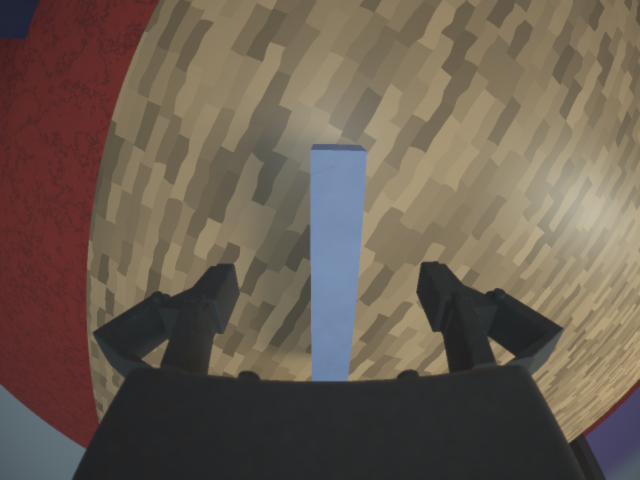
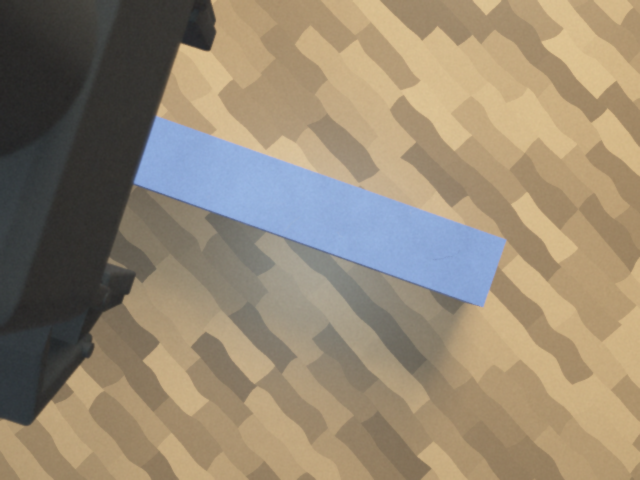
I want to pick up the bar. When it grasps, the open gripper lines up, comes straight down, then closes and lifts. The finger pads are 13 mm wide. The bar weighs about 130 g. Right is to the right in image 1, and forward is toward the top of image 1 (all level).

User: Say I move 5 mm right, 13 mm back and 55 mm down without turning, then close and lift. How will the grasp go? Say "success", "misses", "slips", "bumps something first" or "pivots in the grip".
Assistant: success

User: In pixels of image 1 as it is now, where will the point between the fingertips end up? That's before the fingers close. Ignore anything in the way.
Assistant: (335, 248)

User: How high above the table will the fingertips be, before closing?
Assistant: 25 mm

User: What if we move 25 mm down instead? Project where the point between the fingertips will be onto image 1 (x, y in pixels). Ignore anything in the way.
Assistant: (327, 251)

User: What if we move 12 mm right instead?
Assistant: (356, 280)

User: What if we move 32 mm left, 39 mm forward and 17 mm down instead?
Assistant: (252, 177)

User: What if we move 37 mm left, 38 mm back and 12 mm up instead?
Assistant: (245, 361)
